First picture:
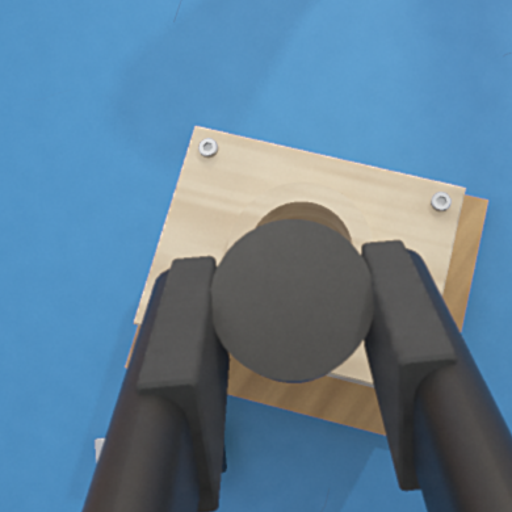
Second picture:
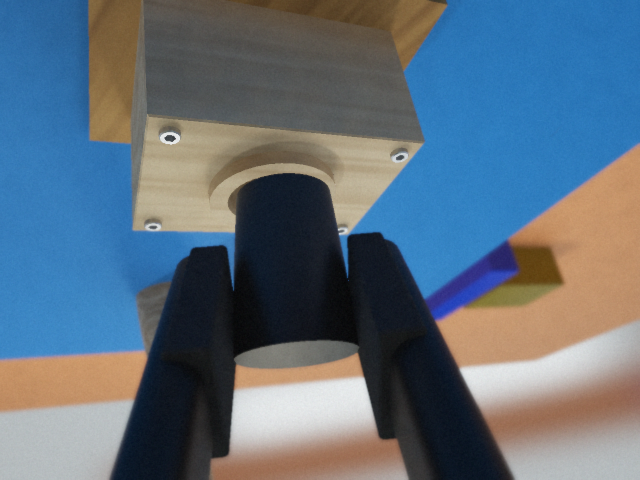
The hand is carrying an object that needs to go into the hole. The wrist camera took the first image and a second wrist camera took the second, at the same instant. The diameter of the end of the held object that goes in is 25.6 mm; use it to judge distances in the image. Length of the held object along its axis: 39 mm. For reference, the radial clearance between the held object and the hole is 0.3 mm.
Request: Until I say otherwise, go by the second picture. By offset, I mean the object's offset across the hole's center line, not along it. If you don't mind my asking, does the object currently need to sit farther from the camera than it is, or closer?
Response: farther
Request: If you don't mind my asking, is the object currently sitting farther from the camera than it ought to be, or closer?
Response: closer
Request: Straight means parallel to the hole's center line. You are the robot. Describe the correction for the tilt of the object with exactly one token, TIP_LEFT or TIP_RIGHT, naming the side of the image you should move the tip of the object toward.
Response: TIP_LEFT
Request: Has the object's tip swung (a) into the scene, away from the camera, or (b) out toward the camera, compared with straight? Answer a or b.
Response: b
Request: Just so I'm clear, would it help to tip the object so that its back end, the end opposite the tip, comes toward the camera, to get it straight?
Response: Yes
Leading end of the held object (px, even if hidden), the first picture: (295, 330)
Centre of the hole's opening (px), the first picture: (300, 252)
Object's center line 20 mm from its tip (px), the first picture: (294, 315)
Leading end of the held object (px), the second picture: (283, 197)
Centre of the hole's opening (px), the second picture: (273, 200)
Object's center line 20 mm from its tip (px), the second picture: (290, 274)
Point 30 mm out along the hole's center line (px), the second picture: (288, 297)
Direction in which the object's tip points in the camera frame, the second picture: [-0.10, -0.91, 0.40]
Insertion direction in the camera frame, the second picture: [-0.17, -0.89, 0.43]
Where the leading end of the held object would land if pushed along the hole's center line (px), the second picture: (277, 158)
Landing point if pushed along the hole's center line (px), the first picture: (298, 334)
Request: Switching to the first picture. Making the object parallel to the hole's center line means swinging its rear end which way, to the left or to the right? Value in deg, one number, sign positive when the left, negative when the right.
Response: 3
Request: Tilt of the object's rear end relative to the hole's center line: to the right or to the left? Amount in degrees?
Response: Right, 3 deg
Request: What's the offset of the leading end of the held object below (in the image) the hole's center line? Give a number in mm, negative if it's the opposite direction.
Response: 20.2
